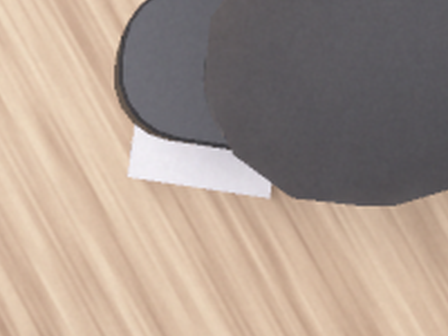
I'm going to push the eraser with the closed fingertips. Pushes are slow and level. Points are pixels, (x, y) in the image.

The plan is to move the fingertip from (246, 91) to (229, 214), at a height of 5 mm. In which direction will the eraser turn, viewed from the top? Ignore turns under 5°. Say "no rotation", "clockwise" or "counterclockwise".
clockwise
